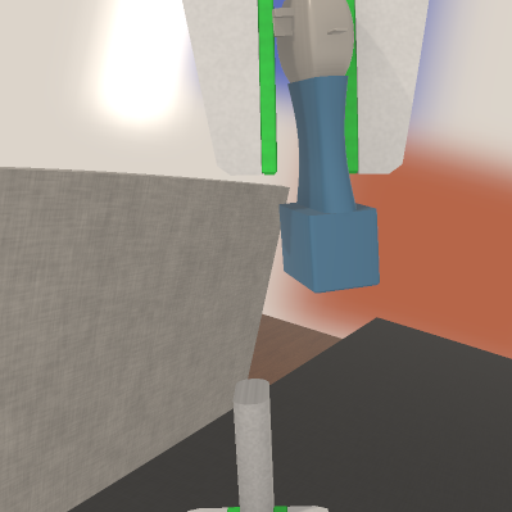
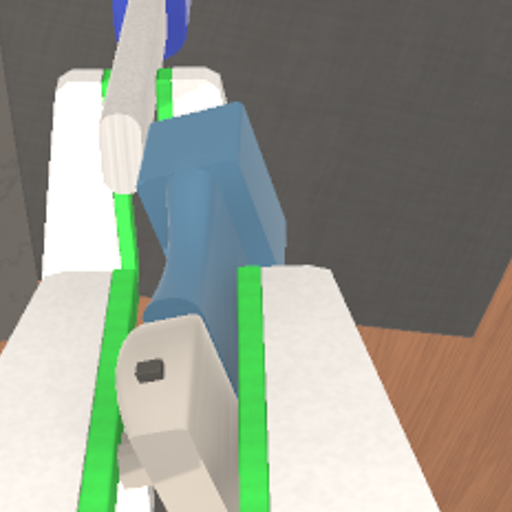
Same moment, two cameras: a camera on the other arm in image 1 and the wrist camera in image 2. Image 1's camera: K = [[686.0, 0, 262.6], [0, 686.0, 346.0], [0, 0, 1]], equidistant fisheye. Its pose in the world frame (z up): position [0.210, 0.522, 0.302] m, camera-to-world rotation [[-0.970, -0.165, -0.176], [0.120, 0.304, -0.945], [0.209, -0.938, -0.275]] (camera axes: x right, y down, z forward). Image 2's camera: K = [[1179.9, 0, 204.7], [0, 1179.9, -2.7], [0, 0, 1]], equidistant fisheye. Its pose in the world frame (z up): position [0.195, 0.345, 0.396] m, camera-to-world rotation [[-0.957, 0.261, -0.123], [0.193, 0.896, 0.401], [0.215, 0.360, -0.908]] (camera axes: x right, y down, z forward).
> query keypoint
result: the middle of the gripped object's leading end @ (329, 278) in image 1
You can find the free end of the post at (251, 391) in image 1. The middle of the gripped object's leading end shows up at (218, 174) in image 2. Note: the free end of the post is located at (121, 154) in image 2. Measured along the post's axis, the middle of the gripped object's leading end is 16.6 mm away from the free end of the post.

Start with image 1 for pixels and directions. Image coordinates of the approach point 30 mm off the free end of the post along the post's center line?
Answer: (242, 202)

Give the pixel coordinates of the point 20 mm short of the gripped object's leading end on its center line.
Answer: (321, 155)

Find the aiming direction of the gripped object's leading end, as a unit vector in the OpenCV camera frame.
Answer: [0.08, 0.94, 0.32]

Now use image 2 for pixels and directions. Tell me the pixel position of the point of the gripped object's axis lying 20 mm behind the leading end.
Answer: (206, 287)

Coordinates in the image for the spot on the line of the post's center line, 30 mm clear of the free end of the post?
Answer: (94, 296)

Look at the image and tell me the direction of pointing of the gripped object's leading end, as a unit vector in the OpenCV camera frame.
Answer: [0.07, -0.43, 0.90]

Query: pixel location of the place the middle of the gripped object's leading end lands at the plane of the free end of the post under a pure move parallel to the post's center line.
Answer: (222, 105)

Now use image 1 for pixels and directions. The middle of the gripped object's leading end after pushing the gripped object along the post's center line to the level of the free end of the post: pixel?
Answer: (330, 374)

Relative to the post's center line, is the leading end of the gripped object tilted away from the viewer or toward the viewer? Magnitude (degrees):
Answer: Away, 2 deg

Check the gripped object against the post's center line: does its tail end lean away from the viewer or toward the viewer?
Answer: Toward

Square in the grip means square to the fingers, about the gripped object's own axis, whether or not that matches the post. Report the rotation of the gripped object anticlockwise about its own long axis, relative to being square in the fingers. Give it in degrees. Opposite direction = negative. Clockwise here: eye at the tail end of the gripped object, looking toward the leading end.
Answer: 16

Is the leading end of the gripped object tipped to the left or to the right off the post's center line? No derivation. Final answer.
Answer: Right

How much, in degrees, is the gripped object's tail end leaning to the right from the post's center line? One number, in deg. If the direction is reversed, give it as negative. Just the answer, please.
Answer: -2

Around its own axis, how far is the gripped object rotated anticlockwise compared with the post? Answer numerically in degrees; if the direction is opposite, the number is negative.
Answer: 16

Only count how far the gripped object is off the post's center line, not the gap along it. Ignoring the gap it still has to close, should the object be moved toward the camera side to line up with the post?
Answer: Yes

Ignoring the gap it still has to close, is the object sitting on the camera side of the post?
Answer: No

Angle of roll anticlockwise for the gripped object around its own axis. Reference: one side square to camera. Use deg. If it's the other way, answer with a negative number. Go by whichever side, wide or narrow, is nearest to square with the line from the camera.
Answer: 19

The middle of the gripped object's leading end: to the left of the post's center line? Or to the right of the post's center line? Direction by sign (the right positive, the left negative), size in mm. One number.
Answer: 13.1

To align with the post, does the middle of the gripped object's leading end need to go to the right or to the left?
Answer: Left
